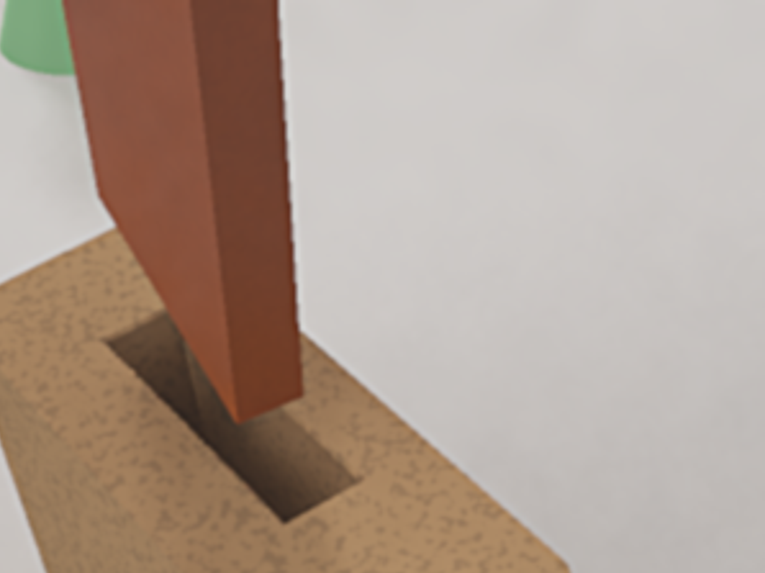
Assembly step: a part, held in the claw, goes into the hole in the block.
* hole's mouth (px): (225, 405)
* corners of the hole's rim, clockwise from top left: (104, 340), (174, 304), (360, 478), (284, 521)
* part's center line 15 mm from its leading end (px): (179, 163)
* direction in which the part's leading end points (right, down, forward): [0.05, 0.55, 0.84]
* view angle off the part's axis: 44°
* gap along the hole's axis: 9 mm
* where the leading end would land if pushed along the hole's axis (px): (214, 373)
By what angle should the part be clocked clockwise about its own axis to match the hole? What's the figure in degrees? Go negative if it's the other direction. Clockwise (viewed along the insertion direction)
-8
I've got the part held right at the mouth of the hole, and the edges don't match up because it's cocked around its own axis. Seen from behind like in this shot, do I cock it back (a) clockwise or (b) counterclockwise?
b
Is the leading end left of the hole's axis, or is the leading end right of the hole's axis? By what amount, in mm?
0 mm
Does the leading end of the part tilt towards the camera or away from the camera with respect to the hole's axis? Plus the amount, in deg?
10° away
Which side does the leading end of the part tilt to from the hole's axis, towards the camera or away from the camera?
away
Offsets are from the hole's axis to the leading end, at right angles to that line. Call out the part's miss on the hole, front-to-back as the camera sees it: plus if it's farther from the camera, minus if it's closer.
+5 mm
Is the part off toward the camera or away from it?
away
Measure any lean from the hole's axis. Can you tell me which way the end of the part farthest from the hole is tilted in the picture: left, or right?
Right
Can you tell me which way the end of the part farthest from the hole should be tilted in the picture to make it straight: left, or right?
Left
